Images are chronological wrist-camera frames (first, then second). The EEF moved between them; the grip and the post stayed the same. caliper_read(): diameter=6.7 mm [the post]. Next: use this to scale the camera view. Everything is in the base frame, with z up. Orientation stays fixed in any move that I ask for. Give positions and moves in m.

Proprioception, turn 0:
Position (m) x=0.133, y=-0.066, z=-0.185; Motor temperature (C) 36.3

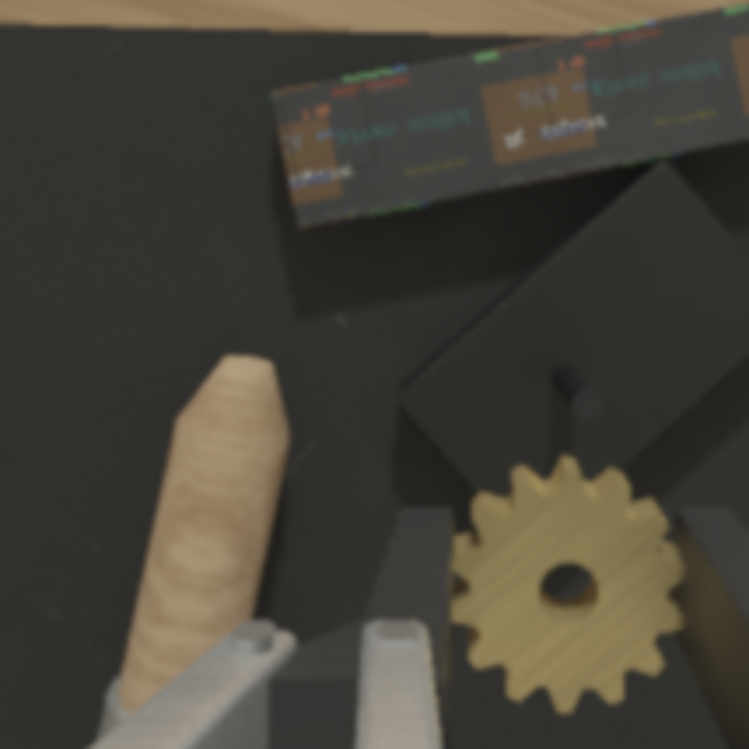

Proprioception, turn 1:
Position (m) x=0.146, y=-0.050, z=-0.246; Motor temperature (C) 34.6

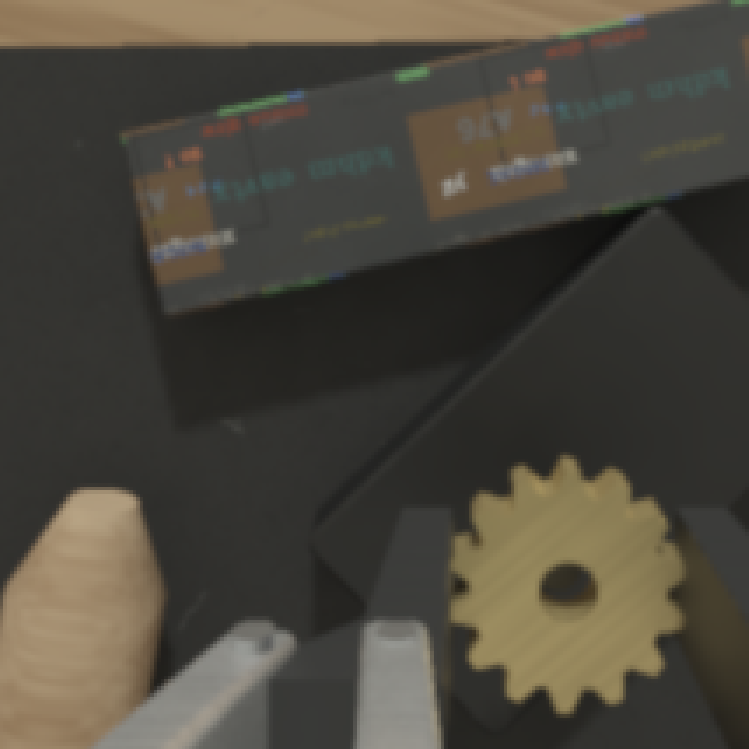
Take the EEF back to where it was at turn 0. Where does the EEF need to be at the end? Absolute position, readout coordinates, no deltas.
x=0.133, y=-0.066, z=-0.185
